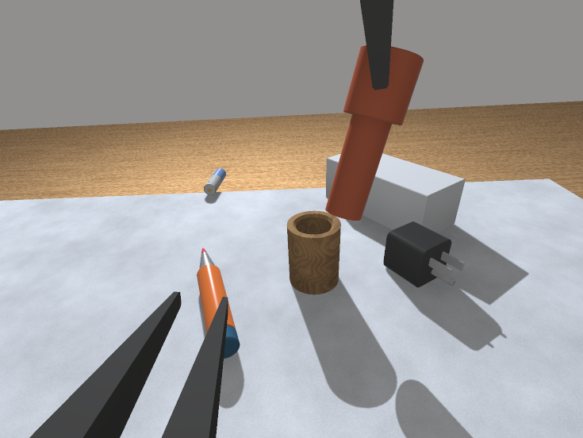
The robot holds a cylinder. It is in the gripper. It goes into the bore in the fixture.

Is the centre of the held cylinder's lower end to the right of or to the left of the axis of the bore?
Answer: right
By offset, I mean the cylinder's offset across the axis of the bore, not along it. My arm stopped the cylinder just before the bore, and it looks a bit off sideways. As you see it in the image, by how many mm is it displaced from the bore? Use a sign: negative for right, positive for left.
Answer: -20 mm
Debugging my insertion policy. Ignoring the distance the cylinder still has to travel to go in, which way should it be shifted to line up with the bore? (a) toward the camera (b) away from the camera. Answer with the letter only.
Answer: b
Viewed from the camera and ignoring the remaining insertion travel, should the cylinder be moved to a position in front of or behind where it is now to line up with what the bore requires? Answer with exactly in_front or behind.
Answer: behind
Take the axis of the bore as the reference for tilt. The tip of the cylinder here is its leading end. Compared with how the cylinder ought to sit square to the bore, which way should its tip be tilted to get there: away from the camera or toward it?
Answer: Away from the camera
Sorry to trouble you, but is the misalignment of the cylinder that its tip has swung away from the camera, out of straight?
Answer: No
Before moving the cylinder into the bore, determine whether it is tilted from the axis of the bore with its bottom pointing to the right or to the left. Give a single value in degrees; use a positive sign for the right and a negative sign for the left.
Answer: -14.2
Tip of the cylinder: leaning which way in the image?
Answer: Left
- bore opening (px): [313, 223]
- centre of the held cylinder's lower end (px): [343, 213]
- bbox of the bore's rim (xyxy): [295, 214, 331, 232]
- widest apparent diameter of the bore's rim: 36 px
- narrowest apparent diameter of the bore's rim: 18 px
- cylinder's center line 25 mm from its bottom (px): [354, 176]
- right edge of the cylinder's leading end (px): [361, 218]
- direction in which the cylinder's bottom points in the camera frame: [-0.22, 0.91, 0.34]
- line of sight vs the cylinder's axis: 76.0°
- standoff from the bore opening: 9 mm
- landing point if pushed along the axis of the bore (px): [342, 225]
